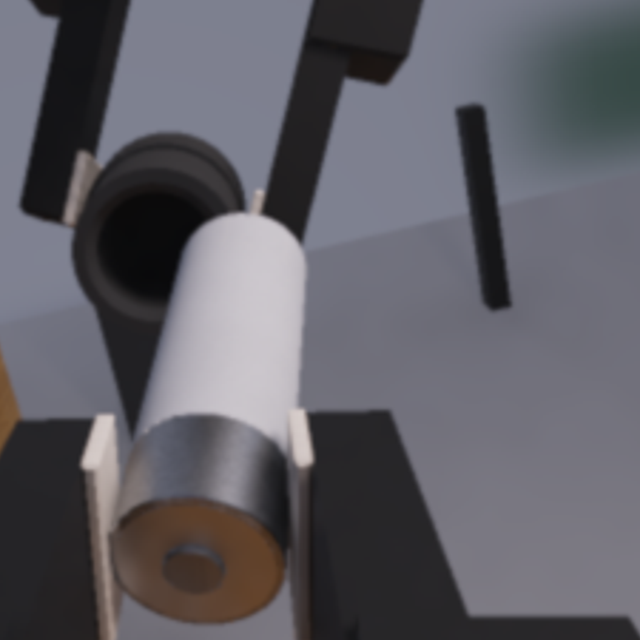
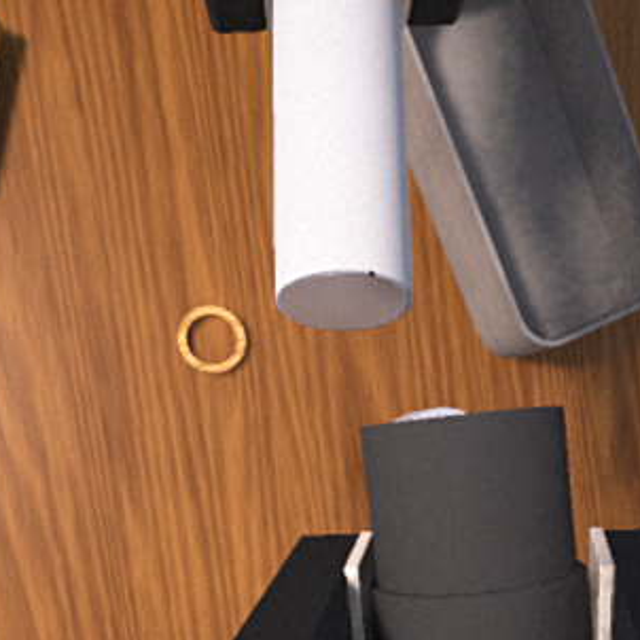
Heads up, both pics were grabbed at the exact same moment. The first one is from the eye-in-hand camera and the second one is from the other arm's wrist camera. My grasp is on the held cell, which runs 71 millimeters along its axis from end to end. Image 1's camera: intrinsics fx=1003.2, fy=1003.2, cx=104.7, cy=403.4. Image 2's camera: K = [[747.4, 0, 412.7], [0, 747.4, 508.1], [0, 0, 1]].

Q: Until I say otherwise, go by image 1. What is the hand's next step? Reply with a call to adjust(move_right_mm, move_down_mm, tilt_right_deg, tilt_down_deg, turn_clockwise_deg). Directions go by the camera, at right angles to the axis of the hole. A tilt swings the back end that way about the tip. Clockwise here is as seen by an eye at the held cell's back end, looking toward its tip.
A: adjust(-16.3, 2.3, 4, -15, 0)
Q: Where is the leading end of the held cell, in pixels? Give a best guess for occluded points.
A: x=242, y=269
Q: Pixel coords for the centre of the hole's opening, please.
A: x=155, y=253
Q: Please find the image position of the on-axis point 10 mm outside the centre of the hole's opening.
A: x=151, y=266
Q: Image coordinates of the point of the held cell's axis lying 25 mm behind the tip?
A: x=229, y=350
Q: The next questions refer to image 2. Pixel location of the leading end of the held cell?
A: x=345, y=304
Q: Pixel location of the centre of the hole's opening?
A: x=460, y=417
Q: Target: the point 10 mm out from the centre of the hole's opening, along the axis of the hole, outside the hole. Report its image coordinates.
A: x=454, y=354
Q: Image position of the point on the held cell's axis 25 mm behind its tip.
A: x=341, y=157
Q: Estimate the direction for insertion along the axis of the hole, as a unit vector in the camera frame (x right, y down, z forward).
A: [0.10, 0.99, 0.09]
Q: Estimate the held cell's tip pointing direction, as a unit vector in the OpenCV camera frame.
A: [0.04, 0.98, -0.18]
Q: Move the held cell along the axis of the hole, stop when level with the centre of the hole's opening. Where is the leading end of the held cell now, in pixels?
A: x=358, y=427
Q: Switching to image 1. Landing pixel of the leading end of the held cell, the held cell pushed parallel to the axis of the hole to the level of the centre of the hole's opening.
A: x=241, y=244
